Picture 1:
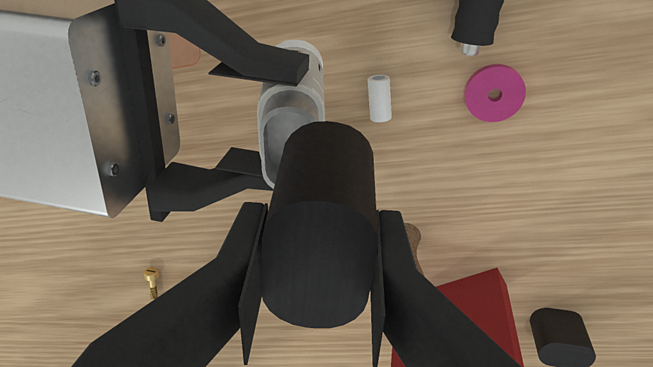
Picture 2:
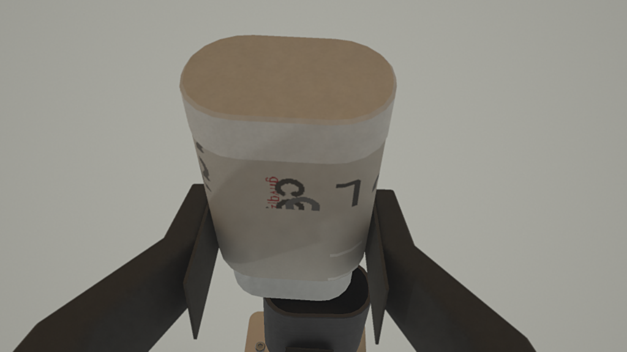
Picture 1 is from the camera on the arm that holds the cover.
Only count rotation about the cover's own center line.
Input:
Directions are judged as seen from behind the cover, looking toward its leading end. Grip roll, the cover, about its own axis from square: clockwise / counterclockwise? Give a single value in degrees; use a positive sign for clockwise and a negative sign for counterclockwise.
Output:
3
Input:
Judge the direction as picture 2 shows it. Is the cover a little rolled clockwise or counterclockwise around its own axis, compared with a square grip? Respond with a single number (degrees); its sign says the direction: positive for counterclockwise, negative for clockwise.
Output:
3
